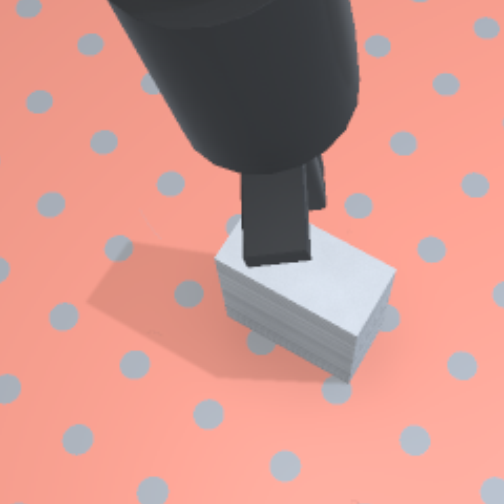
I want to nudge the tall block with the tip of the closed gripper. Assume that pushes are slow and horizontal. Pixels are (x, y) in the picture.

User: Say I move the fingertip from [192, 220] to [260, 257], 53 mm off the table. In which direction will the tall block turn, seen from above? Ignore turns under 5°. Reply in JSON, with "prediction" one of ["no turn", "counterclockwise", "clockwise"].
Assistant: {"prediction": "no turn"}
